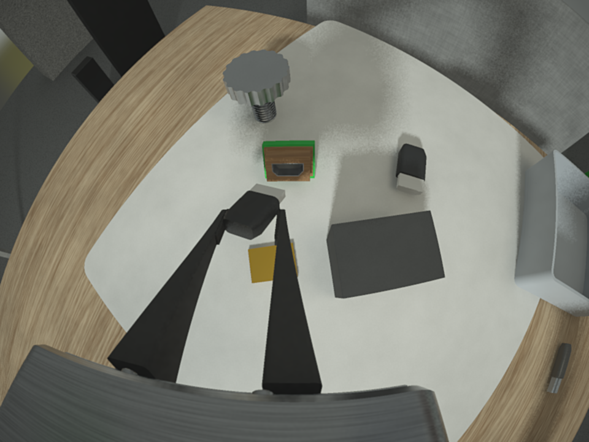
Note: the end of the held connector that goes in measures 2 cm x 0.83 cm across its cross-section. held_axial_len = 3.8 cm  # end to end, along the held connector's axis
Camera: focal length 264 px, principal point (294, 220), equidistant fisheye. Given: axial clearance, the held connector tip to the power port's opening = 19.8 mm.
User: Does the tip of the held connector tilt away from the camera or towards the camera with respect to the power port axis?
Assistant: towards

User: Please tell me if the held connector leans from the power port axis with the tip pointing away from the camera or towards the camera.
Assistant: towards

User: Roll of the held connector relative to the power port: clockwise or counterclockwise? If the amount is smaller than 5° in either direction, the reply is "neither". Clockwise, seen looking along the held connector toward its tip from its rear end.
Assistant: neither
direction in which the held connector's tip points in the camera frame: [0.40, -0.58, 0.71]
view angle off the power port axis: 27°
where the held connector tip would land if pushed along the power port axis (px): (274, 176)
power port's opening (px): (287, 169)
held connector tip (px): (271, 192)

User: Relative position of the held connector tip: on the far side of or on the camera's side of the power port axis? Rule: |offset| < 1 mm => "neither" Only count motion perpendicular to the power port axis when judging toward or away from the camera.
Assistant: far side

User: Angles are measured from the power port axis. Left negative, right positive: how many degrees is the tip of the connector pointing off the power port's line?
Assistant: 21°

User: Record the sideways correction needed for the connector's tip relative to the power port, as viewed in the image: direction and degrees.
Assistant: Left, 21°
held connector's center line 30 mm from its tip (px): (245, 220)
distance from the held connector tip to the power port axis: 10.9 mm
